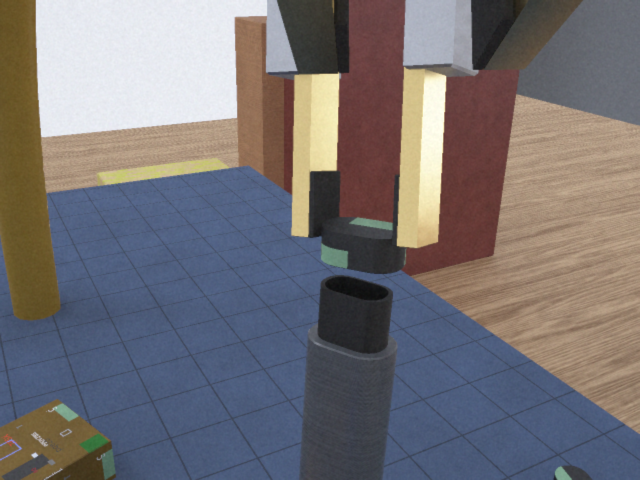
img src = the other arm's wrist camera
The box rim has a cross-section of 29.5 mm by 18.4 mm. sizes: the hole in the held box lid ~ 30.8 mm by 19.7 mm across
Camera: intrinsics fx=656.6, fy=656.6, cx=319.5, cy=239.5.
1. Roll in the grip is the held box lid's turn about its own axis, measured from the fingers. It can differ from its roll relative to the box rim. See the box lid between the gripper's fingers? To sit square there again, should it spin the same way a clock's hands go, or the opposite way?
It should spin the same way as a clock's hands, by 5°.
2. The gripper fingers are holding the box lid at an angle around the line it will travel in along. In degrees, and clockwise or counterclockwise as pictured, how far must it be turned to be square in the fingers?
5 degrees, clockwise
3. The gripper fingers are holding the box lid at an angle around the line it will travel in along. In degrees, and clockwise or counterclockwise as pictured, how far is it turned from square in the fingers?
5 degrees, counterclockwise
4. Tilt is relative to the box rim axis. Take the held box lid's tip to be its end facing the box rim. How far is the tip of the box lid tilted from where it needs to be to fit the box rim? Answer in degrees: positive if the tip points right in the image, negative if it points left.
+2°
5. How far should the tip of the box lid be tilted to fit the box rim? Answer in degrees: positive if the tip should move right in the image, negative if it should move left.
-2°
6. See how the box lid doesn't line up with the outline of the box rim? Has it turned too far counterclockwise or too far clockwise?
counterclockwise
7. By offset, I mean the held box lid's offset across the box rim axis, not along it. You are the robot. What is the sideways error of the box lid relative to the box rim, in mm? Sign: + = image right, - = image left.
+1 mm
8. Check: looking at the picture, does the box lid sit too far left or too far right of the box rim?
Too far right
